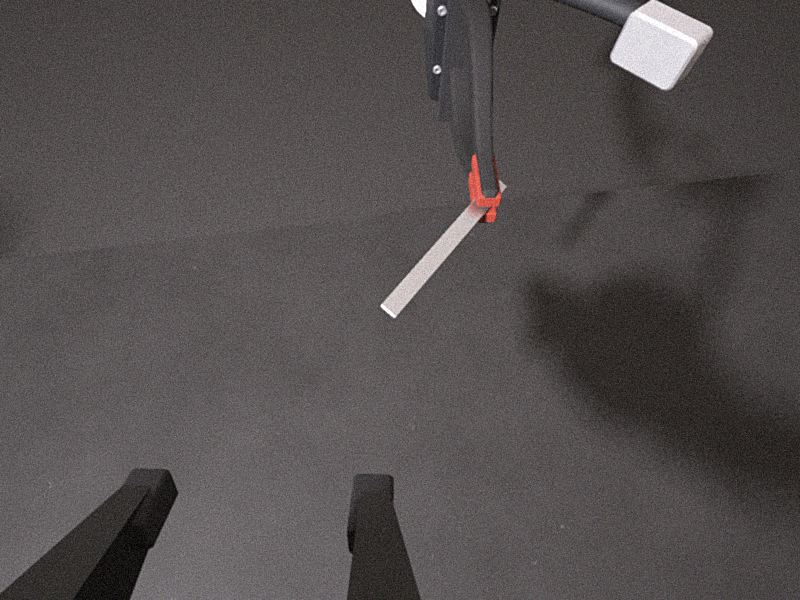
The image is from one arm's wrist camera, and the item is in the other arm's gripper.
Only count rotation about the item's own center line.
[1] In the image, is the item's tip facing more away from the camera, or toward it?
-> Toward
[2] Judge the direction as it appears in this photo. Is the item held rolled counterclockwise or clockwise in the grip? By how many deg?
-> Clockwise, 19°
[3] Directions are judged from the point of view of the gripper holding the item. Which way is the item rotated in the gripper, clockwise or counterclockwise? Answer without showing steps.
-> Counterclockwise
